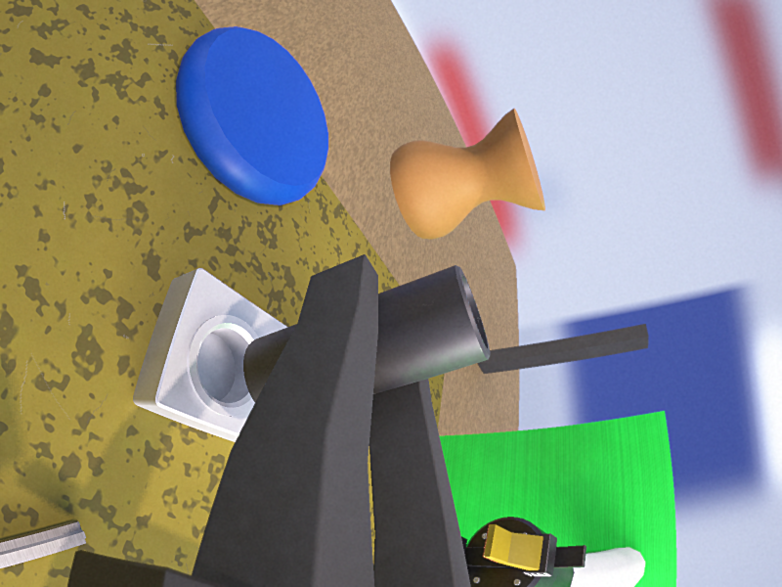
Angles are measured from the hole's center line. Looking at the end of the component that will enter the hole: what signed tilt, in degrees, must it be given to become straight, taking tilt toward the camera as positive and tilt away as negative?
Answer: -11°
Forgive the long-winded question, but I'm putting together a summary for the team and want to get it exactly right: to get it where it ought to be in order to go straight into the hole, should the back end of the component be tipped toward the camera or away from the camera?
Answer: Toward
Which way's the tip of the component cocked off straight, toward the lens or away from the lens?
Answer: Toward
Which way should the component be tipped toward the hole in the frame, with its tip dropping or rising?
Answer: rising
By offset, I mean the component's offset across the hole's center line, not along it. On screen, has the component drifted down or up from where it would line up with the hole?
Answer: Down
